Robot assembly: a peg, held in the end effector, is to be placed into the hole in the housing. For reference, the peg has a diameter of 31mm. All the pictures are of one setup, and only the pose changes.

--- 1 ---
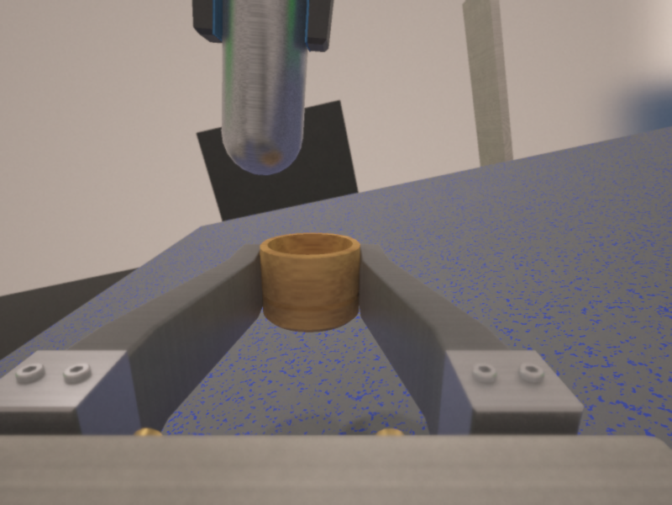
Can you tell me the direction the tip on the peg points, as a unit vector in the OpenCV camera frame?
[-0.08, 0.96, 0.26]
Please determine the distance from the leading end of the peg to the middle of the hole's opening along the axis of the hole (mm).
23.6 mm

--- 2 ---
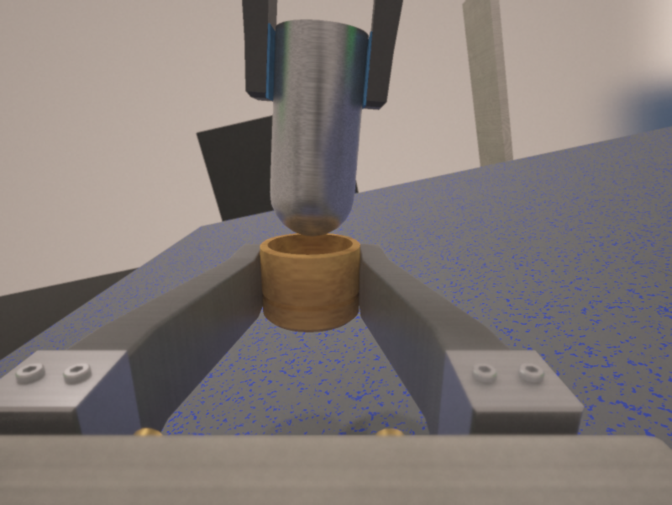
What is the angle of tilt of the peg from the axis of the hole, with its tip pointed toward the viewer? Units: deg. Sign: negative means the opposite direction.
-1
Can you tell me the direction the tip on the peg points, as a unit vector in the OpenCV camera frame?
[-0.08, 0.96, 0.27]
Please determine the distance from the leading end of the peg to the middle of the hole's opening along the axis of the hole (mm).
2.0 mm

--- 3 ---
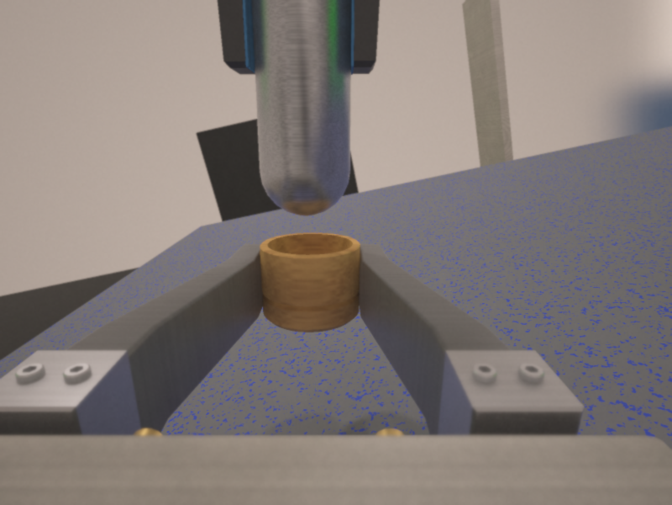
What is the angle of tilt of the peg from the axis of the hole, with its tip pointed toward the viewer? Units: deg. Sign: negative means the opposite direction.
0
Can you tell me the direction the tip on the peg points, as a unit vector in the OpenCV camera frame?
[0.00, 0.96, 0.27]
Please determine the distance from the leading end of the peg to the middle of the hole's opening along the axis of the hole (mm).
11.1 mm

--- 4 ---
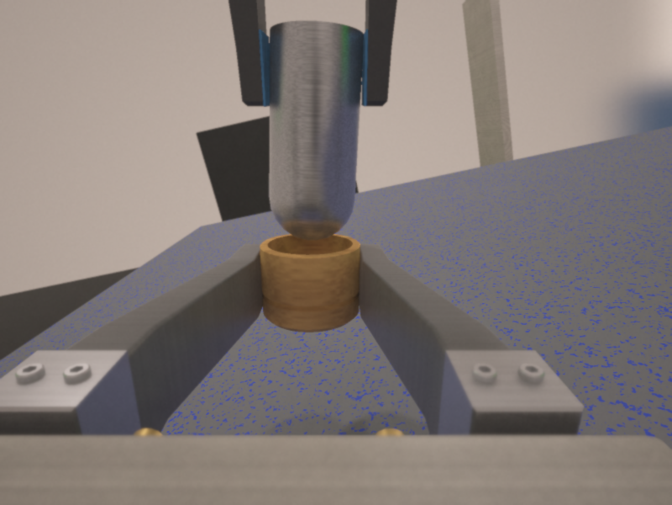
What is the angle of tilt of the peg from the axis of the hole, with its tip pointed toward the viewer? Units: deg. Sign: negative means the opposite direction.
0
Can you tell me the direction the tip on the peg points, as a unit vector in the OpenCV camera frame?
[-0.04, 0.96, 0.27]
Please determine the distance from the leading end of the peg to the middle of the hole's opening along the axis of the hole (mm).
1.1 mm

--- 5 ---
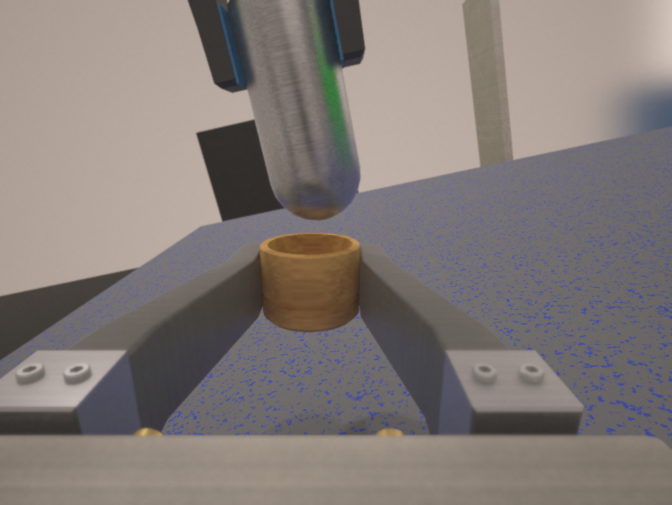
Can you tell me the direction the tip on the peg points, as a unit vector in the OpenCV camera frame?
[0.20, 0.94, 0.27]
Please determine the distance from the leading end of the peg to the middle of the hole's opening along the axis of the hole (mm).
10.2 mm

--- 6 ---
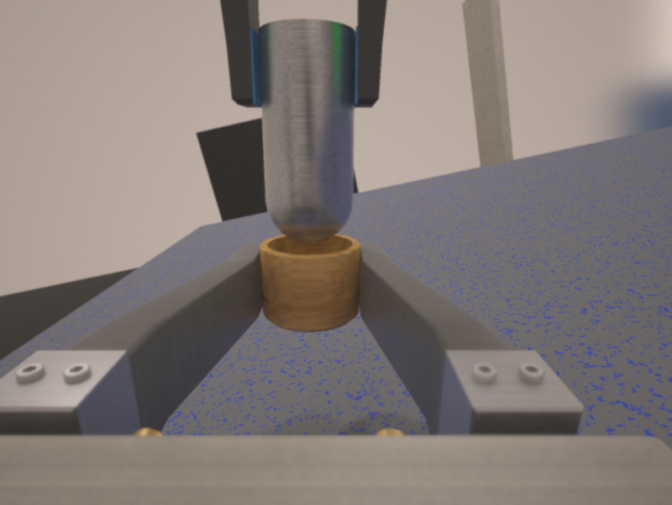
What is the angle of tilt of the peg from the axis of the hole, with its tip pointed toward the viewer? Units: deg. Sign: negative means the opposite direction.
0
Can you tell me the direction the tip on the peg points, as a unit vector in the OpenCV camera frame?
[0.00, 0.96, 0.27]
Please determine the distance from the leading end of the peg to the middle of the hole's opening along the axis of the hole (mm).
0.7 mm

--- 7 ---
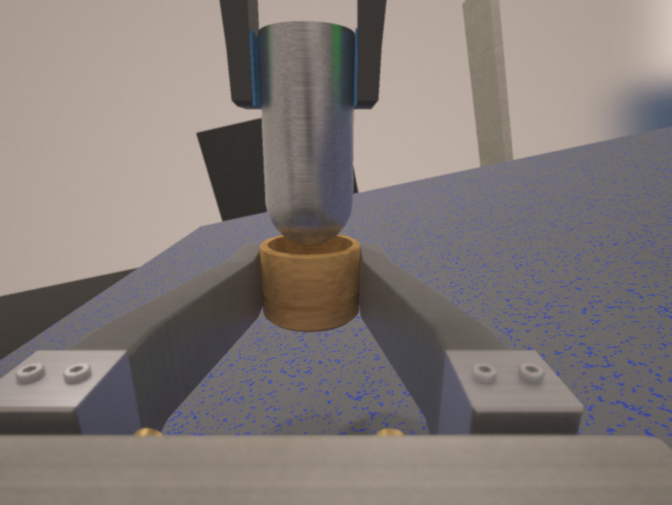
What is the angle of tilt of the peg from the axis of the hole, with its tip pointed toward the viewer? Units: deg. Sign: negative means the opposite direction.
0
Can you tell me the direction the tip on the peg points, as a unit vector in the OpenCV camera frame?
[0.00, 0.96, 0.27]
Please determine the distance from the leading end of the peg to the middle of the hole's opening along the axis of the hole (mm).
0.1 mm

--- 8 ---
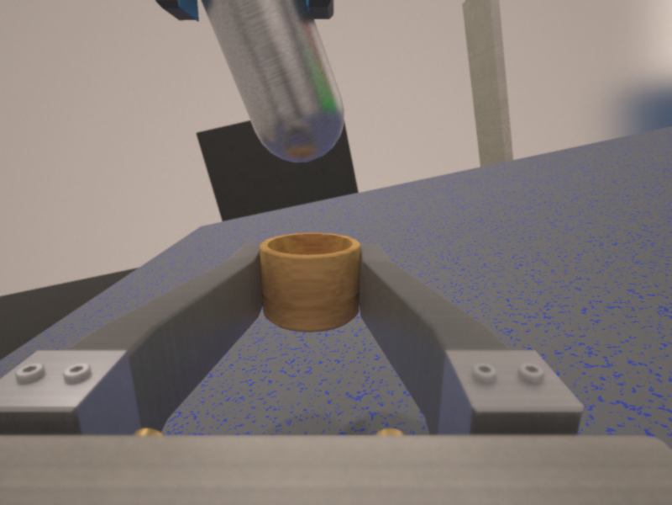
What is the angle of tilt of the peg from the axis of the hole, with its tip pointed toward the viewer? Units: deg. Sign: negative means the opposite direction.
+1
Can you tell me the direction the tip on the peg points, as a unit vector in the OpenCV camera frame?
[0.35, 0.90, 0.25]
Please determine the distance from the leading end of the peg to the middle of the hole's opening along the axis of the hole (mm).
30.4 mm
